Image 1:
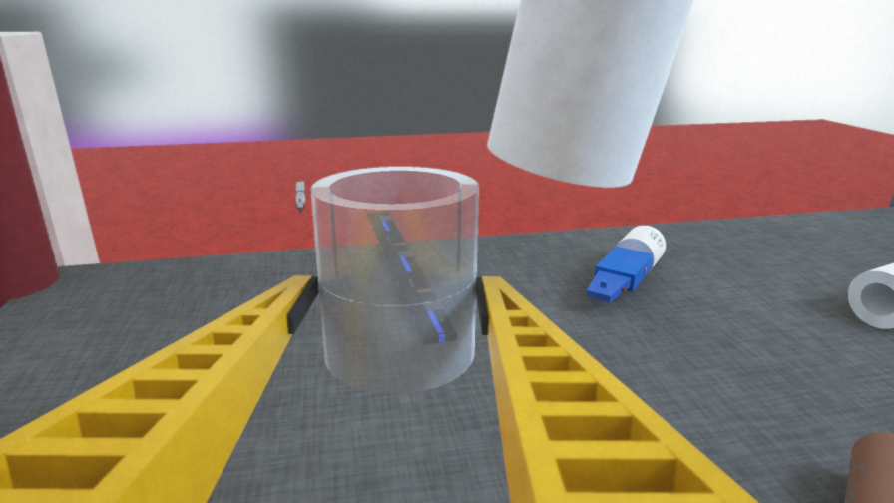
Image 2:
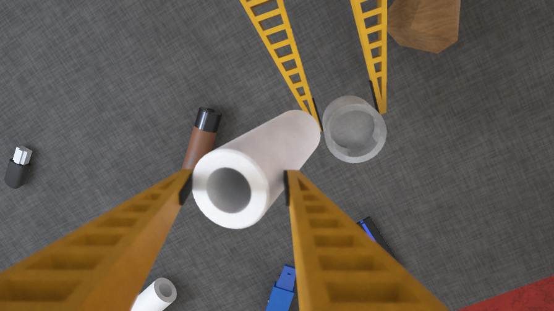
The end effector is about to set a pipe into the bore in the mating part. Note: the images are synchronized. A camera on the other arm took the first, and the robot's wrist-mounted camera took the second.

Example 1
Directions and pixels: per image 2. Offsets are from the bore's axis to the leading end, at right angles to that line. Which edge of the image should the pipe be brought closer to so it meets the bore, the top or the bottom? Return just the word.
bottom
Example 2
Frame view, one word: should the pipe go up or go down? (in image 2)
down
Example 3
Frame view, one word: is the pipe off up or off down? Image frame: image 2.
up
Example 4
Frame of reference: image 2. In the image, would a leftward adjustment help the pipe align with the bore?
No
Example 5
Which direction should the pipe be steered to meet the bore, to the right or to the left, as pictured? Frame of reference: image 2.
It should be steered to the right.
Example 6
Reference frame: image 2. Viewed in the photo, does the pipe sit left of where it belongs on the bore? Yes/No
Yes
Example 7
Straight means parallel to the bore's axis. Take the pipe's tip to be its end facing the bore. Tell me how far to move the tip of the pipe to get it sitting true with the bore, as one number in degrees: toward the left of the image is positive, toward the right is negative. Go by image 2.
12°
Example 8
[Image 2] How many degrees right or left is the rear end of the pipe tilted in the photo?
12° left.
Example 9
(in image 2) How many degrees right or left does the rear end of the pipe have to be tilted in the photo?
12° right.
